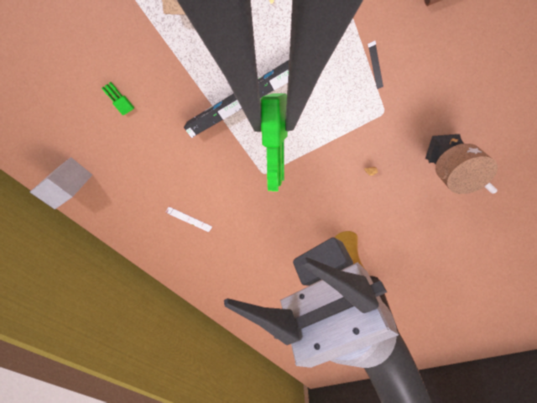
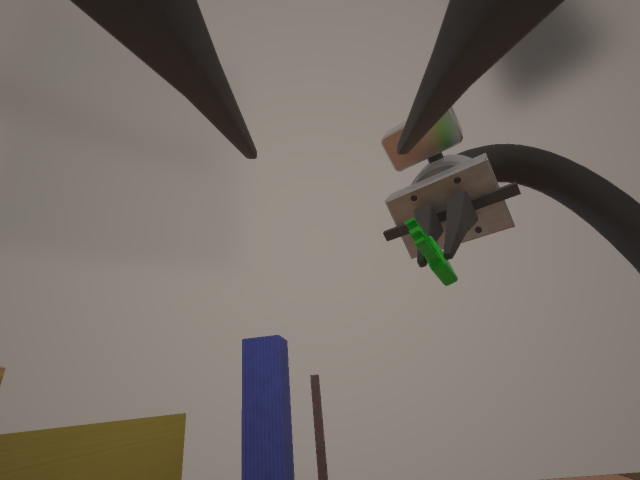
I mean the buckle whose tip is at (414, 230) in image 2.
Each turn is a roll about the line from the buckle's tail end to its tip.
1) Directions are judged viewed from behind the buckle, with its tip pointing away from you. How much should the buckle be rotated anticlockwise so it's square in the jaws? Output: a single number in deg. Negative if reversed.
+13
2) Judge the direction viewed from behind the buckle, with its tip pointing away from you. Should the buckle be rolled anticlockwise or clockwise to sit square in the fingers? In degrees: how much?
Anticlockwise, 13 degrees
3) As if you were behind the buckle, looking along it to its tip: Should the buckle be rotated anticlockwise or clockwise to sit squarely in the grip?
Anticlockwise
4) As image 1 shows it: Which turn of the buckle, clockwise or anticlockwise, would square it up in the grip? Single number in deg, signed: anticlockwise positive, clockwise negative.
+13
